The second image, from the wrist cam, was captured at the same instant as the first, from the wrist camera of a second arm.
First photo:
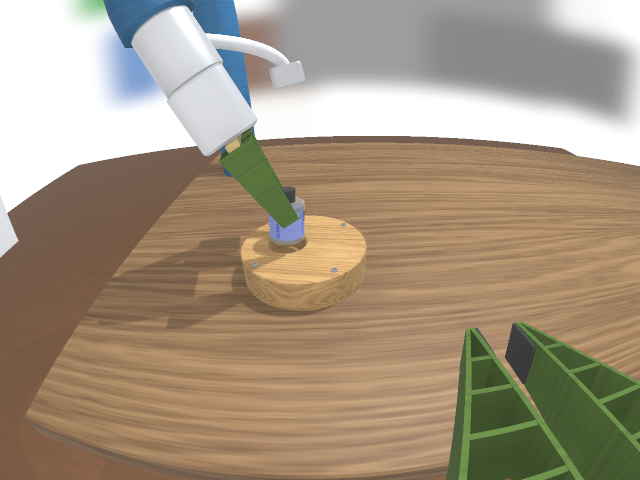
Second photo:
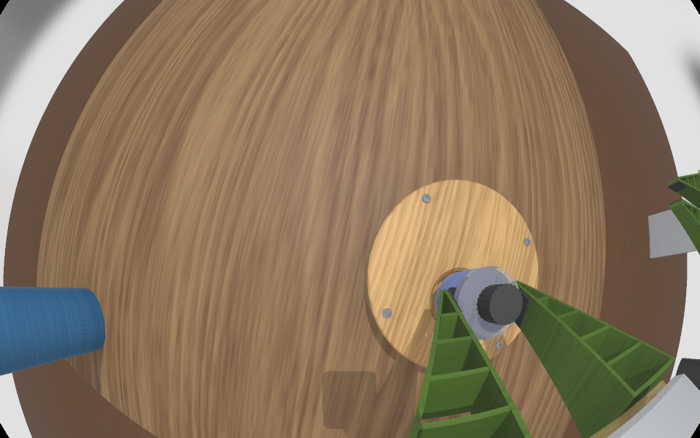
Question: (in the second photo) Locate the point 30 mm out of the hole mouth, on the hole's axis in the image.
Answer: [483, 305]
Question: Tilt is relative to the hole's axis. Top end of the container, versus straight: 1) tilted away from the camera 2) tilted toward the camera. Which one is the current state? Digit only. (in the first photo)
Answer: 1
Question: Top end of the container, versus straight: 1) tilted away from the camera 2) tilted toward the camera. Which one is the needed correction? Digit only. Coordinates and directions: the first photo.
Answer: 2
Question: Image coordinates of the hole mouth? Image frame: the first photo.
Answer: [287, 242]
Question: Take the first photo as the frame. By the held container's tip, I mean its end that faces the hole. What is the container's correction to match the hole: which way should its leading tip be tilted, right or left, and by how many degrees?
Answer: Right, 4 degrees
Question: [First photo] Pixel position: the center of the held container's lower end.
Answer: [287, 238]
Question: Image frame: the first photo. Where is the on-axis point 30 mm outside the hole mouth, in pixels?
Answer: [285, 216]
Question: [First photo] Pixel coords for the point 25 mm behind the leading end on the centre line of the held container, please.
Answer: [286, 215]
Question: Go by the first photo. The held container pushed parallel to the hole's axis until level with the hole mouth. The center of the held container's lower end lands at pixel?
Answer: [287, 241]
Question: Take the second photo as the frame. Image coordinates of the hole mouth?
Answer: [459, 299]
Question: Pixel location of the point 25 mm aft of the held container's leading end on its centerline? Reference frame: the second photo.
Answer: [478, 302]
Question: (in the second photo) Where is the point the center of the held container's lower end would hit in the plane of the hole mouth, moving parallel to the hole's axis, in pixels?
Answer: [457, 299]
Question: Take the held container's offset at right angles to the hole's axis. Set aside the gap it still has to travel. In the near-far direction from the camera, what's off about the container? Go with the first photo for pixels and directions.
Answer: It's too far from the camera.
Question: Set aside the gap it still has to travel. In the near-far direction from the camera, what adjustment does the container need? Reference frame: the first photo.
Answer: Move it nearer the camera.
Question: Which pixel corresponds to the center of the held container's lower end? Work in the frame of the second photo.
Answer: [460, 300]
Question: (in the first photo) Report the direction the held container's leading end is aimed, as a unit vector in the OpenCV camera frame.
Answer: [-0.03, 0.89, 0.46]
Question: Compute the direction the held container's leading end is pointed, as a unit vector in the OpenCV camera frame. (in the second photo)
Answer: [0.04, 0.26, 0.96]
